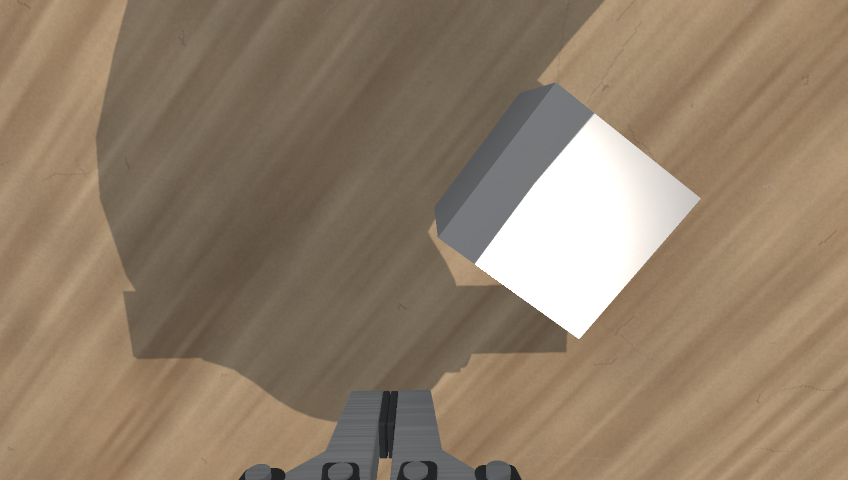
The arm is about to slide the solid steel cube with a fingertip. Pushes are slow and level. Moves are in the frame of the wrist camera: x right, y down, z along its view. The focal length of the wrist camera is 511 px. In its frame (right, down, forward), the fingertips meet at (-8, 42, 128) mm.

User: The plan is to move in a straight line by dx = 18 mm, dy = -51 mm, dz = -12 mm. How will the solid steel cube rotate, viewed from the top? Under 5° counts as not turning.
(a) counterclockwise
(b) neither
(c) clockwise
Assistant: c
